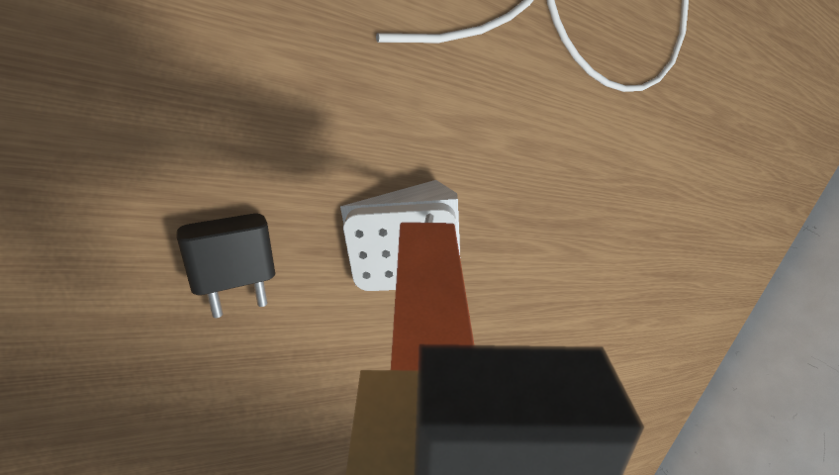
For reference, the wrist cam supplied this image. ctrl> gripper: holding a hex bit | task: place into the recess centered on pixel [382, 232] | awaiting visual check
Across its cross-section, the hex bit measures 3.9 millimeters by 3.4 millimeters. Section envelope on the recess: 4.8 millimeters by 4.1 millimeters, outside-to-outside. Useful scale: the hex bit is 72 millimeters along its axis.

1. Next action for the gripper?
Swing the hex bit's tail end 4° right and 8° farther from the camera, pivoting on its tip. Turn it 6° counterclockwise, as seen from its tail end. Shift the hex bit 20.8 mm left and 12.1 mm farther from the camera. Then slide it straight in.
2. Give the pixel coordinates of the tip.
(430, 217)
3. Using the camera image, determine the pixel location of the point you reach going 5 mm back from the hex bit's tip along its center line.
(429, 220)
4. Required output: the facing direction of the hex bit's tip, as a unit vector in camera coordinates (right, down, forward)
[0.09, -0.37, 0.93]
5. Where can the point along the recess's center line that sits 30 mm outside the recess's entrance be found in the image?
(375, 268)
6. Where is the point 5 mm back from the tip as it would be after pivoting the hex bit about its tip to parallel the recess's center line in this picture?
(429, 222)
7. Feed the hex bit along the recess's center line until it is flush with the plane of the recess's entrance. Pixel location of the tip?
(430, 214)
